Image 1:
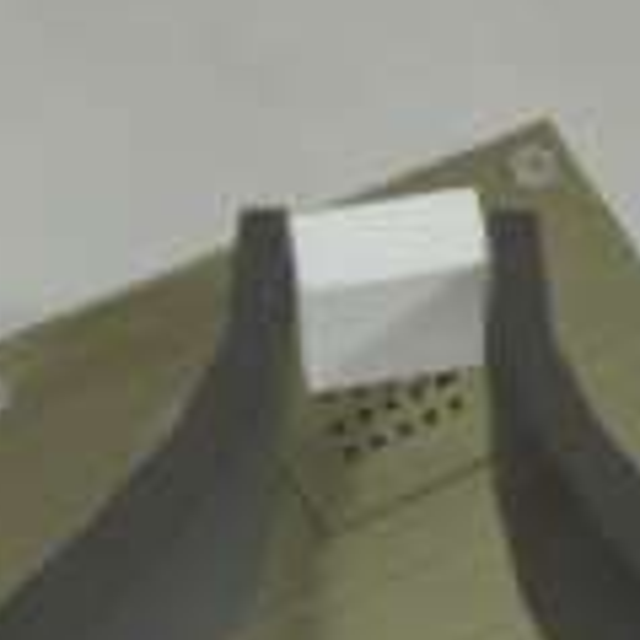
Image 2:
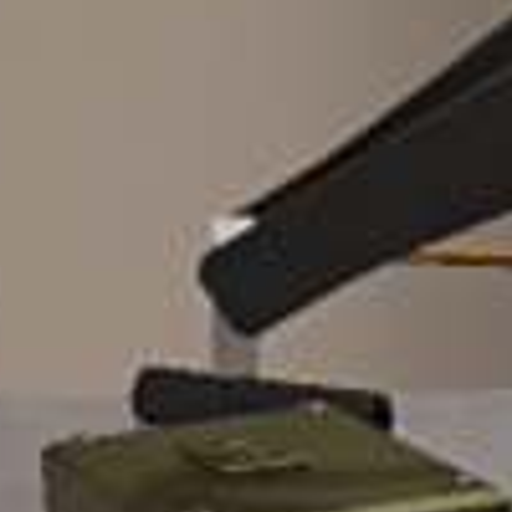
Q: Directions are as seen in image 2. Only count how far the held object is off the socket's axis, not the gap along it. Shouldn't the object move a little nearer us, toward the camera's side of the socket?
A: No
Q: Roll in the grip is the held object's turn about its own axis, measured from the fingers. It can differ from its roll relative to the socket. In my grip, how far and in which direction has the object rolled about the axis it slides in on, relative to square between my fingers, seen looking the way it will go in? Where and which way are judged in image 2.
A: 10° counterclockwise
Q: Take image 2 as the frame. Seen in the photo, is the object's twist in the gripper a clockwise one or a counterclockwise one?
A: It's a counterclockwise twist.
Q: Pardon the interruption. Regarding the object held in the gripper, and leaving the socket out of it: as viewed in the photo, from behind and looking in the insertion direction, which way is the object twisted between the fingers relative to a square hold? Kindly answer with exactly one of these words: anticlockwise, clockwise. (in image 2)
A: anticlockwise
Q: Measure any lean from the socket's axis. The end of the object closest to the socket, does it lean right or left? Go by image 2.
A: It leans left.
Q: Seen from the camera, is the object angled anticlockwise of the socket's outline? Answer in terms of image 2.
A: No
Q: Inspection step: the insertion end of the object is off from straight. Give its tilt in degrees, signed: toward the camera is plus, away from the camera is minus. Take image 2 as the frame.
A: -8°
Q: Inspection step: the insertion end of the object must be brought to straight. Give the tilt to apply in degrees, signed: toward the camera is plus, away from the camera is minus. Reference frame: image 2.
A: 8°
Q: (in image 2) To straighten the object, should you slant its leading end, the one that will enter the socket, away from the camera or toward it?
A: toward
